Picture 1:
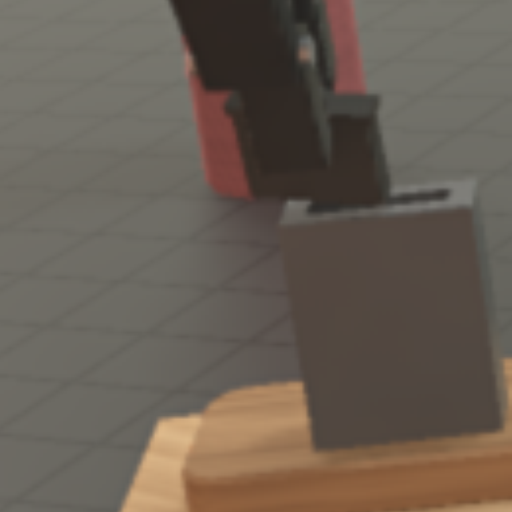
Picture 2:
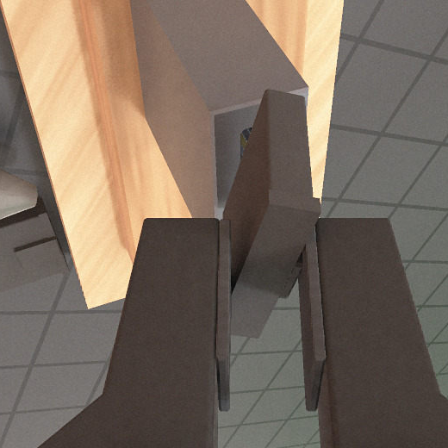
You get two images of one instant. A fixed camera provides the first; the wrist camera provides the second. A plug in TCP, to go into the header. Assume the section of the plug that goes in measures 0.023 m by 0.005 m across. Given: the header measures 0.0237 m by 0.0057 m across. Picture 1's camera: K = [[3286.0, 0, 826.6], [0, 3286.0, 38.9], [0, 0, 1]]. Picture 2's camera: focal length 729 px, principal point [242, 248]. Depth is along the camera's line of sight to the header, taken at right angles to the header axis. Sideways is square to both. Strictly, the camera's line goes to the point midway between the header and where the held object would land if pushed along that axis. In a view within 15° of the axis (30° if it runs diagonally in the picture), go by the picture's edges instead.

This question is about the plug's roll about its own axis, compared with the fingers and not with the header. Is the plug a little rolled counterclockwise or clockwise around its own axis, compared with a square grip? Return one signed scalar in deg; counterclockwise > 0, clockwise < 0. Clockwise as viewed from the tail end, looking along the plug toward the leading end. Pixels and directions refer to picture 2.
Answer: -14
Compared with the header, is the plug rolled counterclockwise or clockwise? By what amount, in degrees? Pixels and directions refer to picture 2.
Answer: 14° clockwise
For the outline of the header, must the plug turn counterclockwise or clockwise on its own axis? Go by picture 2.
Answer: Counterclockwise
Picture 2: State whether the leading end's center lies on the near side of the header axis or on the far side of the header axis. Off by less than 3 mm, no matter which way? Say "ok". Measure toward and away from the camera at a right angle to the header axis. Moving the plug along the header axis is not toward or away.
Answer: Near side
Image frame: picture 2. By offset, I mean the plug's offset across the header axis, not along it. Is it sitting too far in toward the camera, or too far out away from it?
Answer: Too far in toward the camera
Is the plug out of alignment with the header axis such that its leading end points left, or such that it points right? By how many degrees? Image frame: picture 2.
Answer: 20° right
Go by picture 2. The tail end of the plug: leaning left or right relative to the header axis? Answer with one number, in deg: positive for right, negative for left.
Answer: -20
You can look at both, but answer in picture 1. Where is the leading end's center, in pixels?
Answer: [321, 193]
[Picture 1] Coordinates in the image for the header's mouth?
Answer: [378, 201]
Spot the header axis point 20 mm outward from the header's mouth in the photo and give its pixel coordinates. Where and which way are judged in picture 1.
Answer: [360, 86]
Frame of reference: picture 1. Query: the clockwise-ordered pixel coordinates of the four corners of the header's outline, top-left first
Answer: [308, 204], [451, 188], [448, 199], [303, 215]
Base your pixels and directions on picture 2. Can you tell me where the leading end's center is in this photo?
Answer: [260, 159]
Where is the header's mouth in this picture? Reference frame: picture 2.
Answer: [259, 189]
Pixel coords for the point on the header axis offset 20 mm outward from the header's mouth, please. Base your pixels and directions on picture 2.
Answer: [319, 294]
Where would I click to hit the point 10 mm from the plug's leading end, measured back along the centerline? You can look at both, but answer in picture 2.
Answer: [261, 216]
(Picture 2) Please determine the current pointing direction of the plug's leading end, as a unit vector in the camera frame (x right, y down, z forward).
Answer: [0.00, -0.77, 0.64]
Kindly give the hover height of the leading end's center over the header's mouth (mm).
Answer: 3
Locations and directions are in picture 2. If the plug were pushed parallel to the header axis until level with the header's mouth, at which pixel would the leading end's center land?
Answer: [252, 145]
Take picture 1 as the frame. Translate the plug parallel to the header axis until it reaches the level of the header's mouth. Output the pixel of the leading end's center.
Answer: [324, 210]
